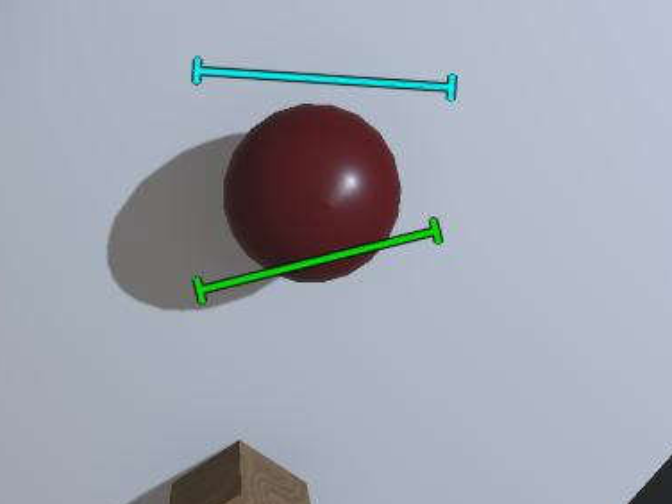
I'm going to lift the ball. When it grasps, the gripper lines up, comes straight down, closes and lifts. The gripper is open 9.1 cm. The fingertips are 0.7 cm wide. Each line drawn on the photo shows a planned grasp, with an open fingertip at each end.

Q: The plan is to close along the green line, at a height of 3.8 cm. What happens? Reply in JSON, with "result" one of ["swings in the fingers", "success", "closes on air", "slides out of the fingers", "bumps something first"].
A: {"result": "slides out of the fingers"}
